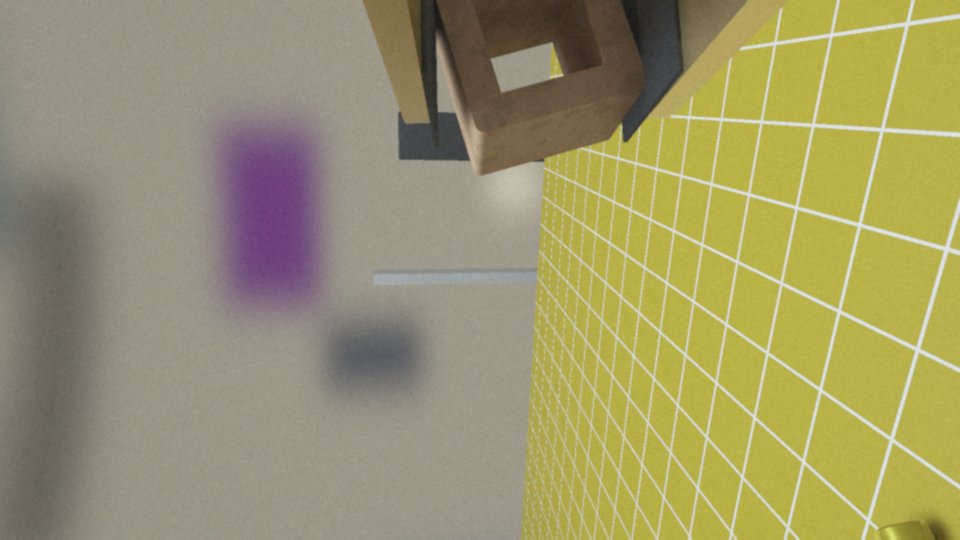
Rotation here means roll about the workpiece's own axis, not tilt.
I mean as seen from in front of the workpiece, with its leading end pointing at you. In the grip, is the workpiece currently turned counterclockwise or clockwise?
Clockwise
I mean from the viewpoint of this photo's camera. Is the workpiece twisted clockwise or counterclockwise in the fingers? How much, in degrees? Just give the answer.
15° counterclockwise
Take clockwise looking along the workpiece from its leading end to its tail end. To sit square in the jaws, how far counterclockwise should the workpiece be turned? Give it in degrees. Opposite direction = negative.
15
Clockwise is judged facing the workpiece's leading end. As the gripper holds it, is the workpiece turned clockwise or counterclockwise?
Clockwise
